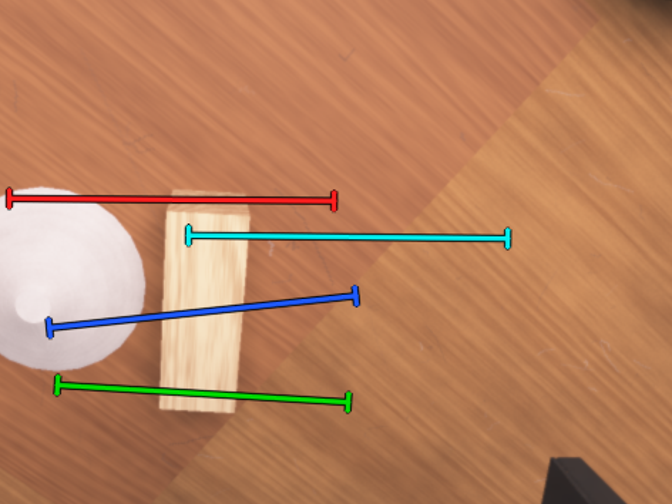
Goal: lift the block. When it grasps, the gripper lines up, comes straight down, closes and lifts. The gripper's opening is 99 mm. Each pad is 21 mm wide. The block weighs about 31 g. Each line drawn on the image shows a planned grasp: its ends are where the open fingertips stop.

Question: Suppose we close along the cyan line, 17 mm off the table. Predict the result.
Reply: A finger hits the block on the way in.
